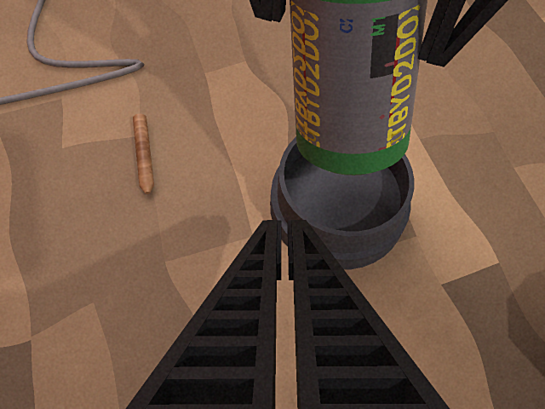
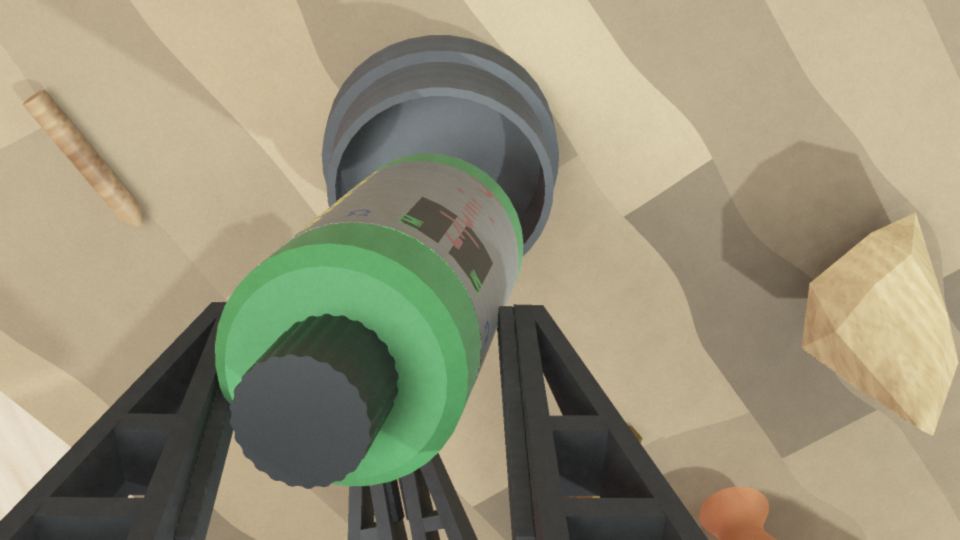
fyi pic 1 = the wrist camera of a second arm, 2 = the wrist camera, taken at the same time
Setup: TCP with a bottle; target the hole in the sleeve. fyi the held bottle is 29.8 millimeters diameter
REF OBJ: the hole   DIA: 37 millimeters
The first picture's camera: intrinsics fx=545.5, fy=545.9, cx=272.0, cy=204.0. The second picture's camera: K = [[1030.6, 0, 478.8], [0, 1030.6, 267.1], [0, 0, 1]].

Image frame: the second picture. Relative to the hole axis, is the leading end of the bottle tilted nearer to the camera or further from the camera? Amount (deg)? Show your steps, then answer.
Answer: Leading end at (434, 240)
50 mm back along its center line: (350, 354)
If it were straight, that would be at (430, 450)
The difference has a component of 81.4 px nearer to the camera
At about 6.41 px/mm, that's 81.4 / 6.41 = 12.7 mm
Its rear end leans asin(12.7 / 50) = 15° that way, so its leading end points further from the camera
So: further, 15 degrees

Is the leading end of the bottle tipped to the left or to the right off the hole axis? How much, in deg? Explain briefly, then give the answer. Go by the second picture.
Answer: Leading end at (434, 240)
50 mm back along its center line: (350, 354)
If it were straight, that would be at (430, 450)
The difference has a component of 80.2 px to the left
At about 8.33 px/mm, that's 80.2 / 8.33 = 9.6 mm
Its rear end leans asin(9.6 / 50) = 11° that way, so its leading end points to the right
So: right, 11 degrees

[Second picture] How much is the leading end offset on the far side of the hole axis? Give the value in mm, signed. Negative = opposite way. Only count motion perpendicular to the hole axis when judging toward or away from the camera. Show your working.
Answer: The second picture: leading end at (434, 240), hole at (440, 193)
The first picture: leading end at (351, 144), hole at (346, 175)
Let g be the gap along the axis, d the offset away from the second picture's camera, and s the offset to the right in the second picture
s ≈ -0.9 mm
In the second picture it looks 7.7 mm out along the axis: 0.48 g + 0.88 d = 7.7
In the first picture it looks 8.3 mm out along the axis: 0.55 g - 0.83 d - 0.02 s = 8.3
Solving: g = 15.5 mm, d = 0.3 mm
So: 0.3
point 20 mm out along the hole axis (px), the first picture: (358, 134)
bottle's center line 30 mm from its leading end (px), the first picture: (355, 40)
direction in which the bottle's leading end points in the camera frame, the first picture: [0.07, 0.73, 0.68]
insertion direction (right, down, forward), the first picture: [-0.03, 0.49, 0.87]
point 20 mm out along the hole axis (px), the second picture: (440, 253)
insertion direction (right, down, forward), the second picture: [-0.03, -0.54, 0.84]
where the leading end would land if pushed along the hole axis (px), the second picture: (435, 195)
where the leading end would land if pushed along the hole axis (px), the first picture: (343, 175)

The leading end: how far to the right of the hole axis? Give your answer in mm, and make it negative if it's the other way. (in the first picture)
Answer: -0.9

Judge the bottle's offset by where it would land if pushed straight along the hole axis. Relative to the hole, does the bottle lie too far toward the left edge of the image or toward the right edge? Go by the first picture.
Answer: It lies too far toward the left edge.
